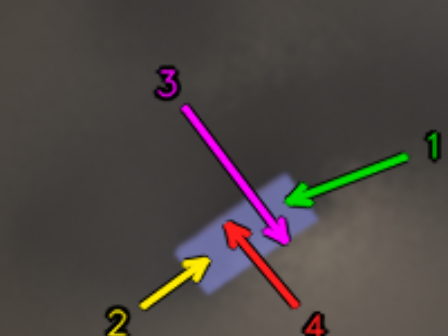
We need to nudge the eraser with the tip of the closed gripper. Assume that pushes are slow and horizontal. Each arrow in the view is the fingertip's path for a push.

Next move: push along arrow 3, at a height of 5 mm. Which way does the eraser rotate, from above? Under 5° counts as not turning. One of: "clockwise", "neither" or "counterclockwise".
clockwise
